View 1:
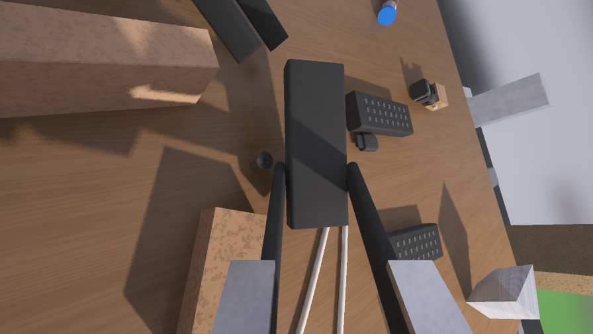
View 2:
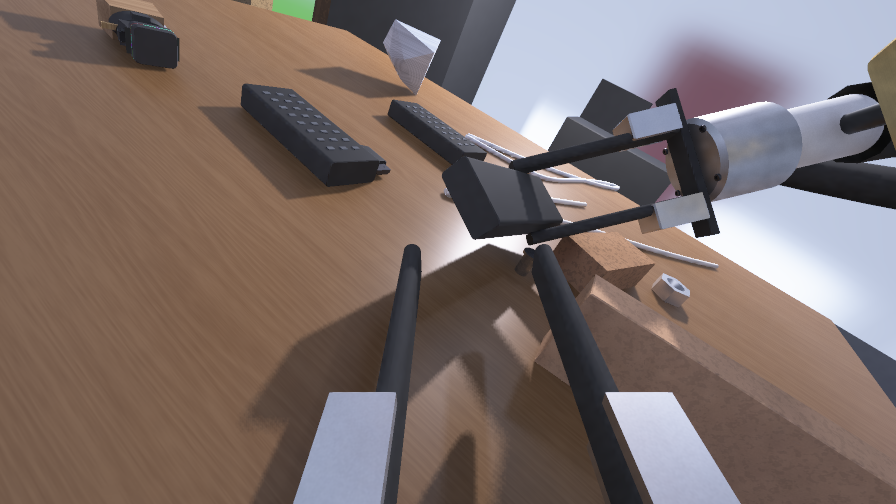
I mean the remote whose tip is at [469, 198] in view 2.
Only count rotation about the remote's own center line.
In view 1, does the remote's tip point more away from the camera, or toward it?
away

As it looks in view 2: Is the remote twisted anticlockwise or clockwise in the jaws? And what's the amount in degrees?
13° anticlockwise

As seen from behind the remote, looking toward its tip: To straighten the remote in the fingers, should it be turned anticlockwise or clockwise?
anticlockwise
